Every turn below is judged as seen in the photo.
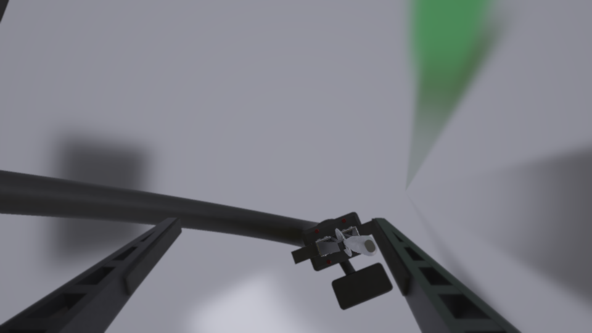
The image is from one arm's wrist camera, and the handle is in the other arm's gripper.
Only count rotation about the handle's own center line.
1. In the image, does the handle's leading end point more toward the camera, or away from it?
Toward
